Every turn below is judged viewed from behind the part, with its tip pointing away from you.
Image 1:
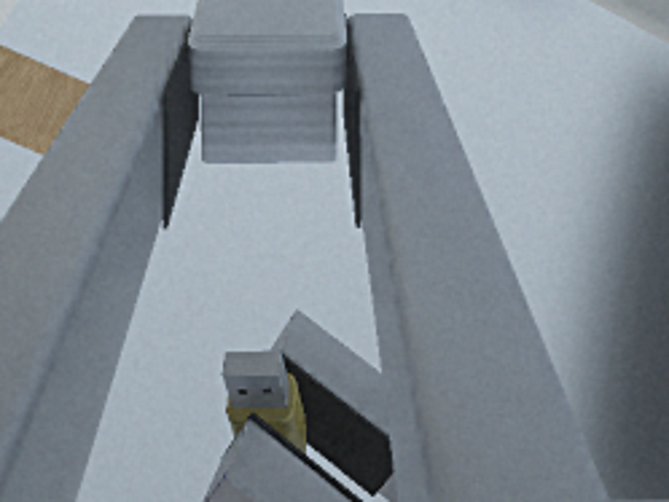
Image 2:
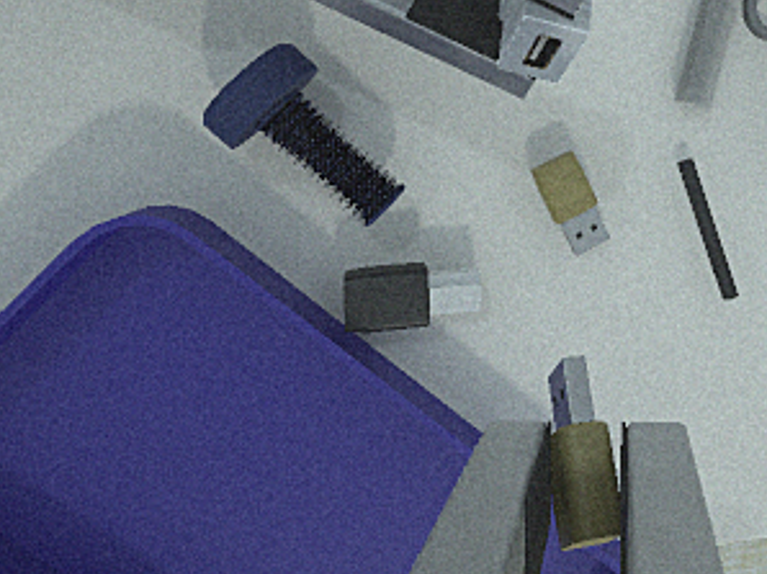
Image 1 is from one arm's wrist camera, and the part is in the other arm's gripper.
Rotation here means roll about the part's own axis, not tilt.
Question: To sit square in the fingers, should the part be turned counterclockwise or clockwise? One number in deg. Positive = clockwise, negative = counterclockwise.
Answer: -17
